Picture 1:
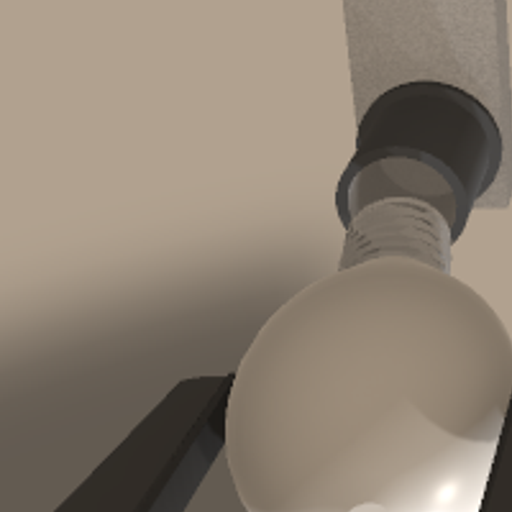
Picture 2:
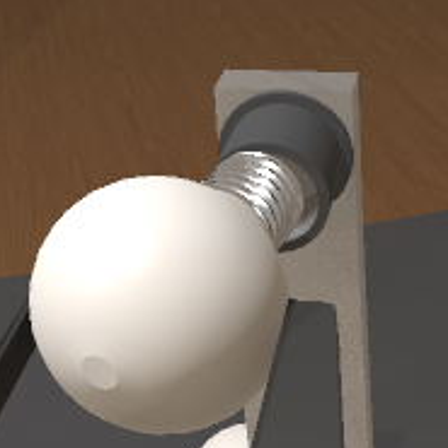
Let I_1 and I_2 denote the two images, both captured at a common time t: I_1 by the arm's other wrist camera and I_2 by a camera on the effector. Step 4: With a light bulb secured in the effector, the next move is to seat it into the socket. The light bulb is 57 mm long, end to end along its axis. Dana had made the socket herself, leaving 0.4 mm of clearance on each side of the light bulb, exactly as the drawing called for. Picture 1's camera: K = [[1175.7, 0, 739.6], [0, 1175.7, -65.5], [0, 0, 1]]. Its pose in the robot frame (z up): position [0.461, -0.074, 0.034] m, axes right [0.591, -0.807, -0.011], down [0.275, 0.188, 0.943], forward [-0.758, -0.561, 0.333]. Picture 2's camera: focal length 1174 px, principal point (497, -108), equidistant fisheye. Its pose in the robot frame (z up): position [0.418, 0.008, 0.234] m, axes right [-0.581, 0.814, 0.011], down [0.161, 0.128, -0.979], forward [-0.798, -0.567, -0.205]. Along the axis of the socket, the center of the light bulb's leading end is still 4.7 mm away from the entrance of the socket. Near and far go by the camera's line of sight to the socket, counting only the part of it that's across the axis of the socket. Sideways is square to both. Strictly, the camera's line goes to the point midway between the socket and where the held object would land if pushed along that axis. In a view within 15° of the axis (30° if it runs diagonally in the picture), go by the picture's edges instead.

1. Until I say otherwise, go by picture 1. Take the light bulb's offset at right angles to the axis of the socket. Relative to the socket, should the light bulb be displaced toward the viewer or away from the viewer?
Toward the viewer
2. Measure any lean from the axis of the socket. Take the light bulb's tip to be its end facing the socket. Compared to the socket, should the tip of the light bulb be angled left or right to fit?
Right.
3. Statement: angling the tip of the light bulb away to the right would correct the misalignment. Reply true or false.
true
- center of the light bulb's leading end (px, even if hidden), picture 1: (398, 238)
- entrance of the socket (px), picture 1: (402, 204)
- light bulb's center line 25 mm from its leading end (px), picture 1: (387, 340)
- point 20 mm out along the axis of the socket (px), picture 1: (366, 278)
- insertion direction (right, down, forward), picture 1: [-0.01, -0.33, 0.94]
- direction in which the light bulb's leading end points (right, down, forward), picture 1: [-0.20, -0.34, 0.92]
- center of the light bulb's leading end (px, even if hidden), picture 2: (259, 193)
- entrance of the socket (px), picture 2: (268, 199)
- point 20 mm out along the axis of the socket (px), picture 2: (246, 254)
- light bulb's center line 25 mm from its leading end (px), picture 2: (199, 261)
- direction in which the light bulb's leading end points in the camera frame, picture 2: [0.19, -0.19, 0.96]
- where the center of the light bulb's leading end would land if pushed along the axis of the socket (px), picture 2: (264, 182)
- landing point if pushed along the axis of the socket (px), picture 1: (406, 222)
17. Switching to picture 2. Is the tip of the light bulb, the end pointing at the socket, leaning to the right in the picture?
Yes
